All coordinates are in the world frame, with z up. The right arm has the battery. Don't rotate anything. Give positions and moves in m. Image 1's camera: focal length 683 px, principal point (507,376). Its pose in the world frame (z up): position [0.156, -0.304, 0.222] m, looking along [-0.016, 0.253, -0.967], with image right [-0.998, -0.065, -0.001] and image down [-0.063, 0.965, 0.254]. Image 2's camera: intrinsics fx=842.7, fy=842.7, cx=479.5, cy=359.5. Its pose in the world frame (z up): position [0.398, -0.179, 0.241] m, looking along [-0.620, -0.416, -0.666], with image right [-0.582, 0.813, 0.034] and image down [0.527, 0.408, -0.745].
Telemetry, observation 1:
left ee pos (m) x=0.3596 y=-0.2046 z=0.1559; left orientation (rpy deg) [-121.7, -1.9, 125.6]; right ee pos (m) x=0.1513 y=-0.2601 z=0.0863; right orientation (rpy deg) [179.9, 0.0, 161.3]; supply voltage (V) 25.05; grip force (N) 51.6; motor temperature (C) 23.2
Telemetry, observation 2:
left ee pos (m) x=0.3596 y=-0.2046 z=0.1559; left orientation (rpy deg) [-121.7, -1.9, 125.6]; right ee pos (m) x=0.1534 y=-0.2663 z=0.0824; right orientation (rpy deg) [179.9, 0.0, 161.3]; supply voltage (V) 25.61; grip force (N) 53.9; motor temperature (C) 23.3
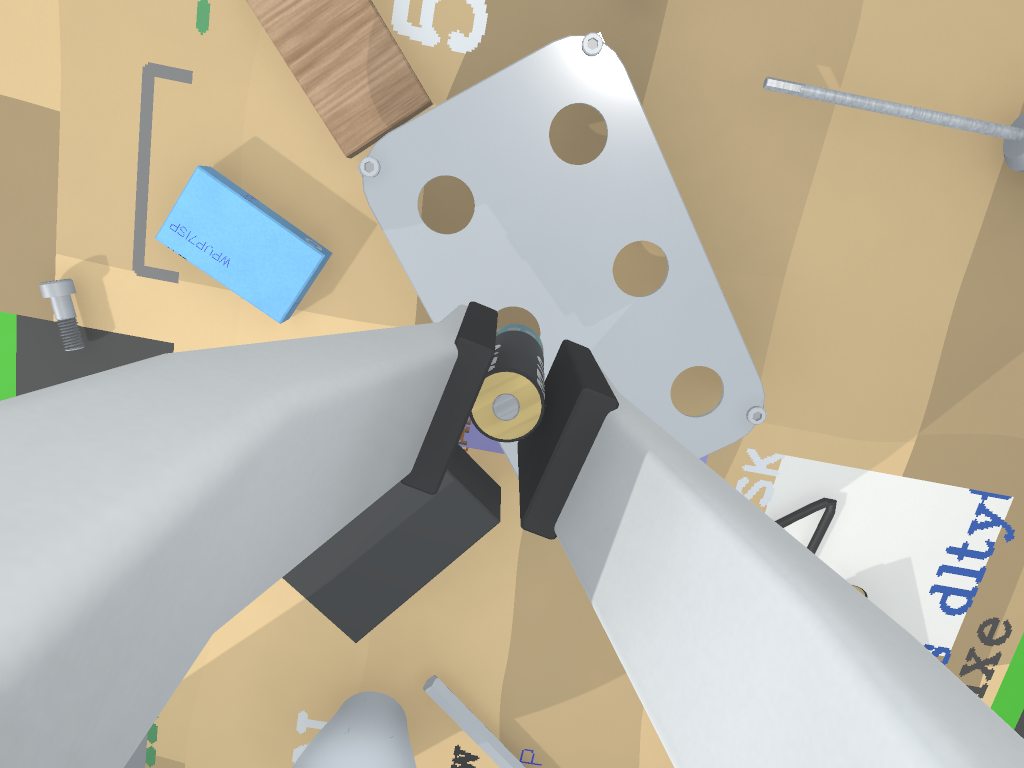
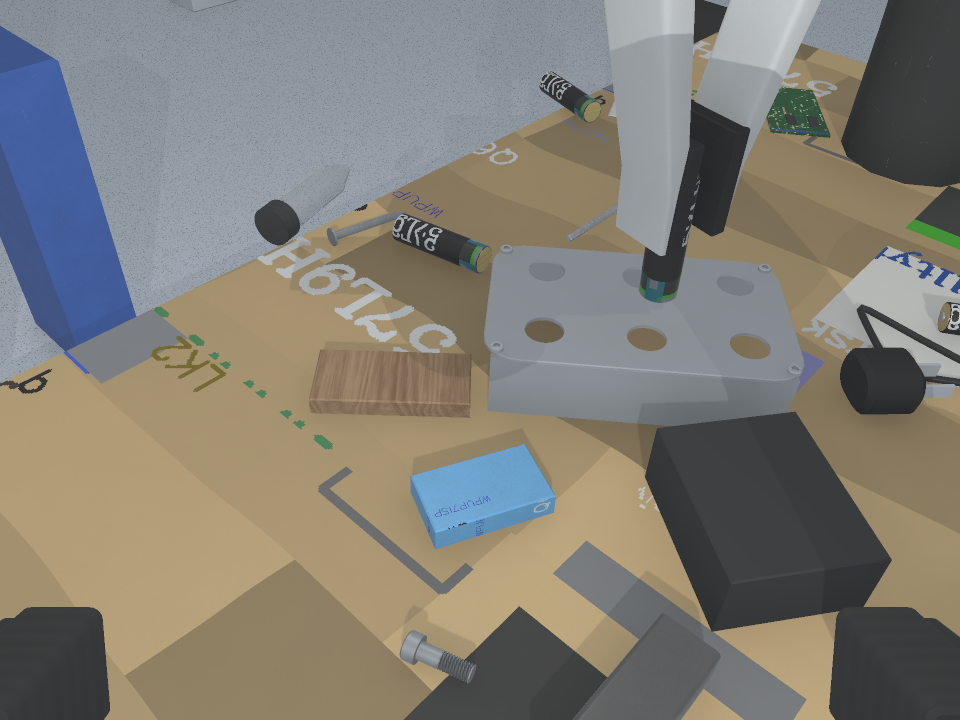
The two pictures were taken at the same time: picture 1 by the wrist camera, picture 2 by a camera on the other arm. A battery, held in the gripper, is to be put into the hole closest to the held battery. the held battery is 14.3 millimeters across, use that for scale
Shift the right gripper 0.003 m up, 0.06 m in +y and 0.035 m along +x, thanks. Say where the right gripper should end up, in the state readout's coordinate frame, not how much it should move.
x=0.1884 y=-0.2063 z=0.0854
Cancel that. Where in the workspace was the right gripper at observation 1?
x=0.1513 y=-0.2601 z=0.0863
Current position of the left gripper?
x=0.3596 y=-0.2046 z=0.1559
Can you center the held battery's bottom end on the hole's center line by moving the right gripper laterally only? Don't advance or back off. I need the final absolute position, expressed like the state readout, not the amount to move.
x=0.1539 y=-0.2665 z=0.0824
